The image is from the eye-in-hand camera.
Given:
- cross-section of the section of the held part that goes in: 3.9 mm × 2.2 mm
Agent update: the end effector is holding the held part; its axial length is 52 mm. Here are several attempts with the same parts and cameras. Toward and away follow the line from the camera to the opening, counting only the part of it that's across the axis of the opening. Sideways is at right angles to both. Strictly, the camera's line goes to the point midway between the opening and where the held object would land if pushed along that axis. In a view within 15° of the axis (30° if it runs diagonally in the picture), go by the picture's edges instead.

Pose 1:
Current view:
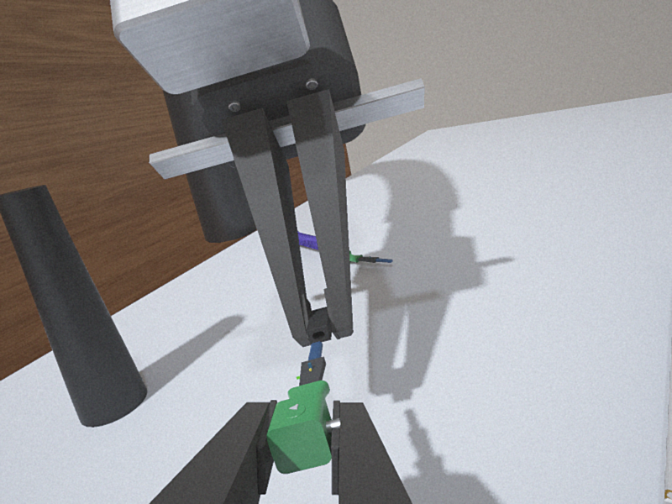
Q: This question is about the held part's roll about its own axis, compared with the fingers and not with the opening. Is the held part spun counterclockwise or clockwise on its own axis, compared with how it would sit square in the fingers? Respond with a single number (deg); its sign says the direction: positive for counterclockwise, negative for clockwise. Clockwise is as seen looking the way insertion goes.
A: 16

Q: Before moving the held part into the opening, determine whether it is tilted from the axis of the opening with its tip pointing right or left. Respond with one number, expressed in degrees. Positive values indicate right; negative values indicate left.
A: 0

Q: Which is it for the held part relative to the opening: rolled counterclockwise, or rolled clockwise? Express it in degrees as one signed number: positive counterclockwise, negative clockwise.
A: 0

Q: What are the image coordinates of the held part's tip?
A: (316, 345)

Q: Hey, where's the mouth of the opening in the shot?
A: (318, 335)

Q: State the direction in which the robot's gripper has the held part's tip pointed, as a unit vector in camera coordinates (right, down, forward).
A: [0.02, -0.16, 0.99]

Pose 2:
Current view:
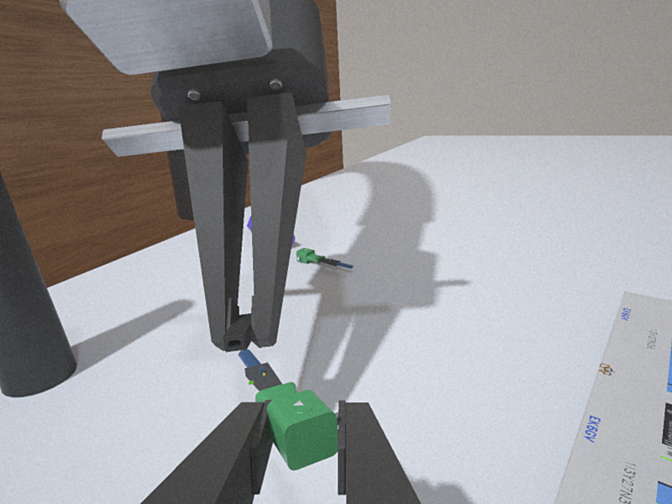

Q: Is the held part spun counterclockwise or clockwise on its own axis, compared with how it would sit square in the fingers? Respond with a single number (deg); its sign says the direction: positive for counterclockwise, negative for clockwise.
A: 5

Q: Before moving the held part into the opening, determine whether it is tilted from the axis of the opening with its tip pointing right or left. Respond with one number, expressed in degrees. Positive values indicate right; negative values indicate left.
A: -22

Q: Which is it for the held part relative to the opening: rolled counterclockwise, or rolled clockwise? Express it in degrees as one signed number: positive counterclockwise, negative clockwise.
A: -3

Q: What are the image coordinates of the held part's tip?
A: (244, 353)

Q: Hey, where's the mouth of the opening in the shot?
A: (234, 343)

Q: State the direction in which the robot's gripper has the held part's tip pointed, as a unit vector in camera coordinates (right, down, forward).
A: [-0.44, -0.12, 0.89]

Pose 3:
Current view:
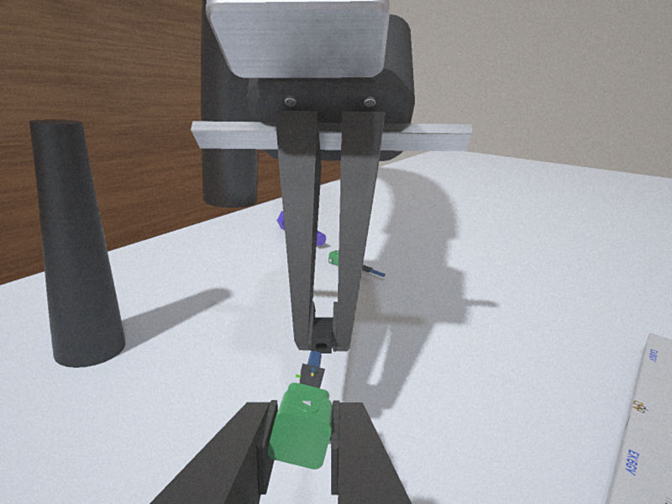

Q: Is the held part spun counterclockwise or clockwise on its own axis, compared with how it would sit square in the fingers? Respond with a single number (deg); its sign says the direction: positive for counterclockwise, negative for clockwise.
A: -14

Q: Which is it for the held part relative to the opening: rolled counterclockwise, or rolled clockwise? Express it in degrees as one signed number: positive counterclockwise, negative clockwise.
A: -14

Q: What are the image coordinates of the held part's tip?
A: (315, 354)

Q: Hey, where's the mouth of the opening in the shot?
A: (321, 346)

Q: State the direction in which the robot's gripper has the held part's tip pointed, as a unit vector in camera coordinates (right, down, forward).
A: [0.01, -0.08, 1.00]

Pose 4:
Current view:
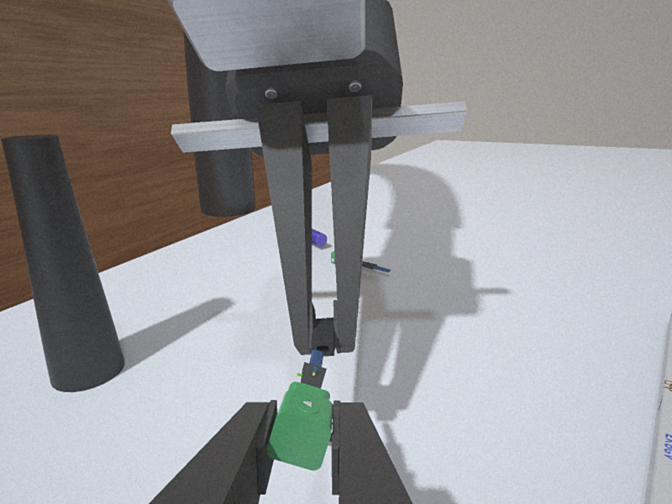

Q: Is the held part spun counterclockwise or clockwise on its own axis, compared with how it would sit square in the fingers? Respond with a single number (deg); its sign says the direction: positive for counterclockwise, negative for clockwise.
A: -16

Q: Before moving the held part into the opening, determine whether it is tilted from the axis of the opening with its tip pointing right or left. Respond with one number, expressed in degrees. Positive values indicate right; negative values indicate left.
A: 1

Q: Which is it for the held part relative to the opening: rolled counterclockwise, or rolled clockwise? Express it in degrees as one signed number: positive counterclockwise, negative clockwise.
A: -21

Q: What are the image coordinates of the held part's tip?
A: (317, 353)

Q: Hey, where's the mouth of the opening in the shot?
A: (322, 349)

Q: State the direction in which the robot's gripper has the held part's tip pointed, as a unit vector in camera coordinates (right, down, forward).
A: [0.03, -0.09, 1.00]

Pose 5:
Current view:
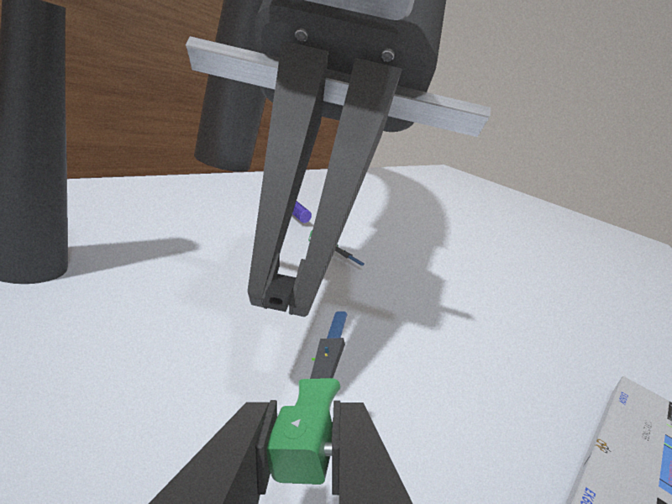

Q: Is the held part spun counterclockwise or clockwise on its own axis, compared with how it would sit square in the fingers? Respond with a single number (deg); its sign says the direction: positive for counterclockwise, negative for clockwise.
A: 11

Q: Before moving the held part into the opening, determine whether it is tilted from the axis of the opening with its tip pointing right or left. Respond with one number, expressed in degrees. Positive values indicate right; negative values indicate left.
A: 5

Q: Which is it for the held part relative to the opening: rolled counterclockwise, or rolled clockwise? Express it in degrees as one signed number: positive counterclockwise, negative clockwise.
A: 21

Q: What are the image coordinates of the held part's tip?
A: (341, 314)

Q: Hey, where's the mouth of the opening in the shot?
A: (275, 301)

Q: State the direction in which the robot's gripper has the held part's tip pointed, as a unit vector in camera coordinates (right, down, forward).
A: [0.18, -0.44, 0.88]

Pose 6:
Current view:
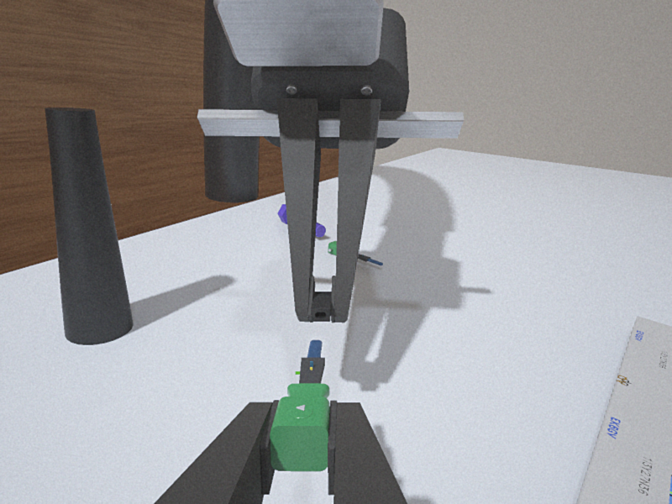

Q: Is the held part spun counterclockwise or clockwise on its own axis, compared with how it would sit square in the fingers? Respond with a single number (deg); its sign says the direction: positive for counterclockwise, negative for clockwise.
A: 0

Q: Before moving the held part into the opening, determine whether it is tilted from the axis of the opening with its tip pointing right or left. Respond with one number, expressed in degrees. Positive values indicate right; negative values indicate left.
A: 0

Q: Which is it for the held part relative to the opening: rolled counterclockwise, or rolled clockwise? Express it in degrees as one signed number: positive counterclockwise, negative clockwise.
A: 0

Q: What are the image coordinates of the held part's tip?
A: (316, 343)

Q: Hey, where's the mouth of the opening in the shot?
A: (320, 315)

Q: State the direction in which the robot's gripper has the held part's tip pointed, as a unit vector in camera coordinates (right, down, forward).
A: [0.02, -0.18, 0.98]

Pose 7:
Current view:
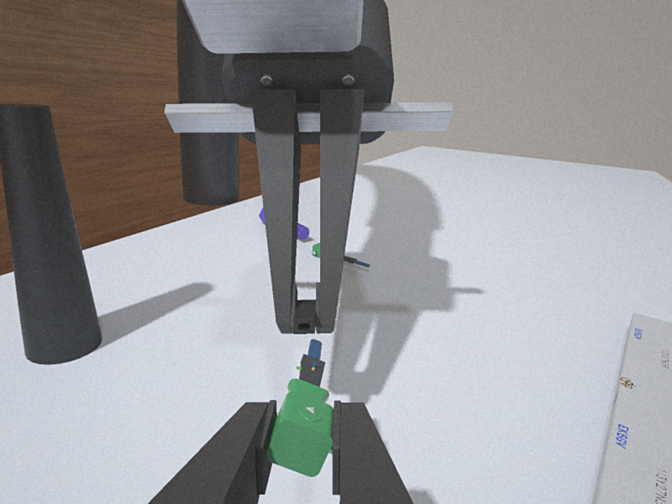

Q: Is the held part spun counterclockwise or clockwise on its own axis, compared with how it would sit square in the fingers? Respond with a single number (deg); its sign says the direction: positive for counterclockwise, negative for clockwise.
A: -22

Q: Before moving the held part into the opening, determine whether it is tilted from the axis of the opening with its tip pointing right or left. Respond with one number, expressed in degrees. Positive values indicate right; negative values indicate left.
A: 2

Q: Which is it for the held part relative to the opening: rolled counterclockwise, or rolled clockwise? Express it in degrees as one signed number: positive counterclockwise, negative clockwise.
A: -24

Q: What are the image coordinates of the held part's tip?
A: (316, 343)

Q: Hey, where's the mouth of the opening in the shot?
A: (304, 326)

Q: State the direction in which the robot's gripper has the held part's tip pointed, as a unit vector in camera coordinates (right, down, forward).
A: [0.02, -0.18, 0.98]

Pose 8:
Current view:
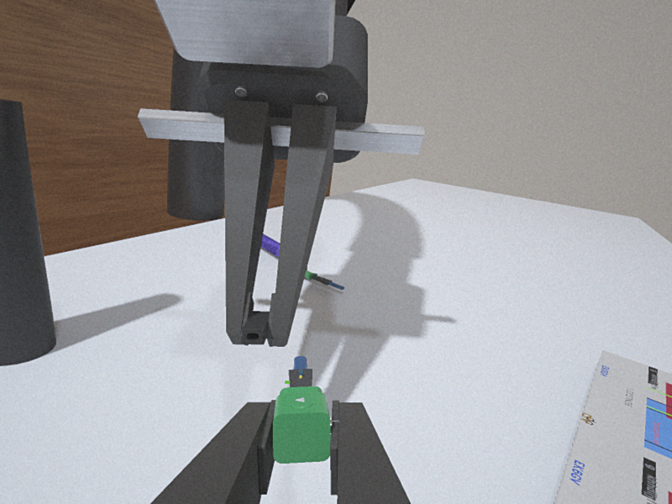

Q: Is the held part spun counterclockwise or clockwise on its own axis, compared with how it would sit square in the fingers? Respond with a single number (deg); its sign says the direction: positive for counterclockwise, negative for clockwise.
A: 0

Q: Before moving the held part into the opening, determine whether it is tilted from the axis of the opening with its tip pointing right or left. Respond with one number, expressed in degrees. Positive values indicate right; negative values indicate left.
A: -2

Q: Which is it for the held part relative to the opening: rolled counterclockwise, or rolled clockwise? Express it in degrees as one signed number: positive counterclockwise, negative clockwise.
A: 3

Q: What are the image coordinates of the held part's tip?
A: (300, 359)

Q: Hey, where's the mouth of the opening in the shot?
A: (252, 336)

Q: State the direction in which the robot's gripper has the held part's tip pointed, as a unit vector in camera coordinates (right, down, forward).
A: [-0.09, -0.04, 1.00]
